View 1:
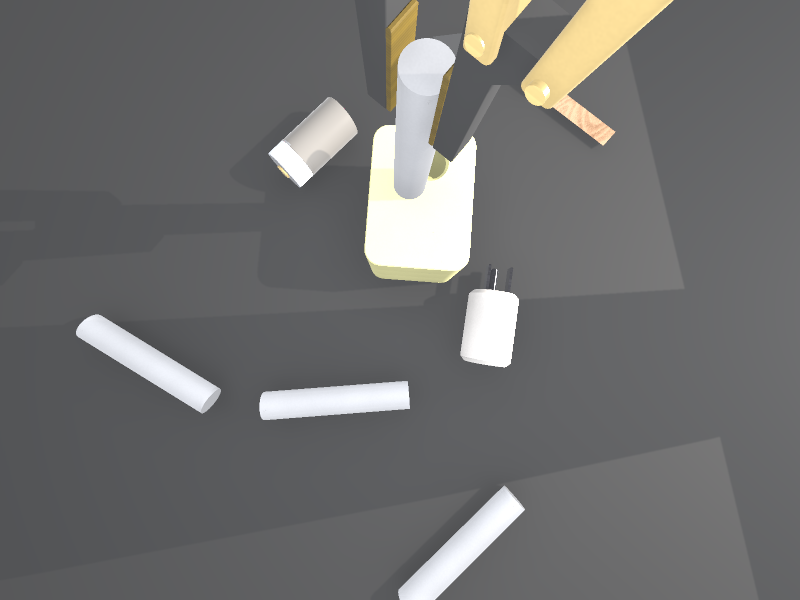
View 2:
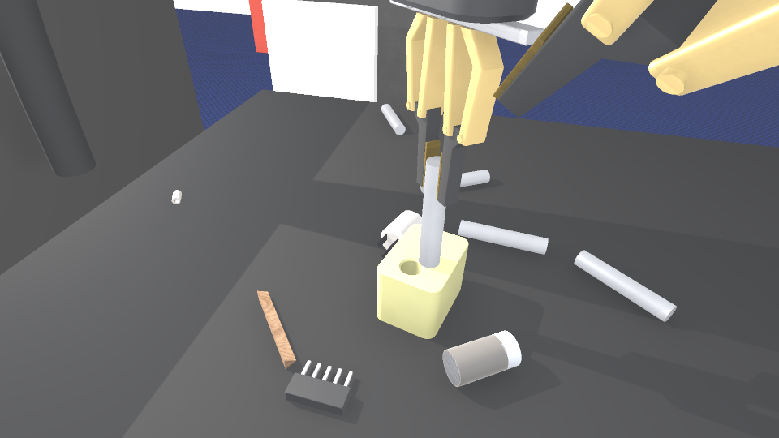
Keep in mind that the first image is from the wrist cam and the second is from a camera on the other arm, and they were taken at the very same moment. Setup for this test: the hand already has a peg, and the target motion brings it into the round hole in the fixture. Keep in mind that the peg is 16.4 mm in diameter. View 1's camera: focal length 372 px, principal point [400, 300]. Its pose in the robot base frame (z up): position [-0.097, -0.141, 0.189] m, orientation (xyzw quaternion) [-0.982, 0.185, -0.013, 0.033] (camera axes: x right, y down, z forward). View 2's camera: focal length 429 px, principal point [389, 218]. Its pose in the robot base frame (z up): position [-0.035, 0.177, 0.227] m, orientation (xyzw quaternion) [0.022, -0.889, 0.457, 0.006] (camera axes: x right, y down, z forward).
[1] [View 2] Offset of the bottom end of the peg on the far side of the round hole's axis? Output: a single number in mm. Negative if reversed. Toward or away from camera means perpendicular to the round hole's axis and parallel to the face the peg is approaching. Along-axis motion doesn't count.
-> 8.0
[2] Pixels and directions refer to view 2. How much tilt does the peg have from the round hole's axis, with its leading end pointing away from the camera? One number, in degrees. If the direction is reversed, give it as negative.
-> -1
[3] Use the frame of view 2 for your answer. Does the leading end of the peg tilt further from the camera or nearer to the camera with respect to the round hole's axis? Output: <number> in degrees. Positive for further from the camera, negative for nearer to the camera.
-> -1
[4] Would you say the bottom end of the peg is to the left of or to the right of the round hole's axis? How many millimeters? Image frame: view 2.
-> 13.1 mm right
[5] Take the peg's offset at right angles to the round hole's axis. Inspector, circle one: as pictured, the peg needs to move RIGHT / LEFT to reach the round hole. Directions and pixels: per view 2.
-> Left
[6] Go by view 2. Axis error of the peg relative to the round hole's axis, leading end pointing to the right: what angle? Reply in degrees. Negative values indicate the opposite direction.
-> 1
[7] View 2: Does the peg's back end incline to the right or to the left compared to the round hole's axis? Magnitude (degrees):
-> 1° left
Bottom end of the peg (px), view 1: [409, 183]
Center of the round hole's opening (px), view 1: [429, 162]
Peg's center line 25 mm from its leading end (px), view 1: [412, 162]
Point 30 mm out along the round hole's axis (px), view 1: [436, 131]
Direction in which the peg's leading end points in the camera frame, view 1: [-0.03, 0.06, 1.00]
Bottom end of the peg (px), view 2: [429, 261]
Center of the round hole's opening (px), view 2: [411, 266]
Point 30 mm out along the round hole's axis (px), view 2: [414, 235]
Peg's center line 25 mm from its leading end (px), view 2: [431, 235]
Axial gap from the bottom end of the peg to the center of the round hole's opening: 0.3 mm
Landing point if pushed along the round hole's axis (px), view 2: [429, 261]
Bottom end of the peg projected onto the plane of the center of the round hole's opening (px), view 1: [409, 183]
